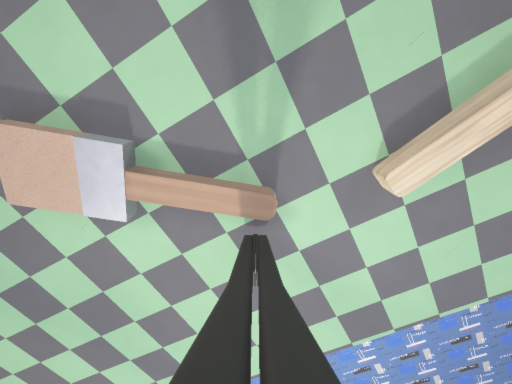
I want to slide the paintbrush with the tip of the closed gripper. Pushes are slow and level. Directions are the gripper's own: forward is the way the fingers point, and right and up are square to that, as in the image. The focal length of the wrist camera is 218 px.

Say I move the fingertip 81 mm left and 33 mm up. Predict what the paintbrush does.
It slides along with almost no turn.

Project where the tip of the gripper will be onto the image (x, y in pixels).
(124, 195)
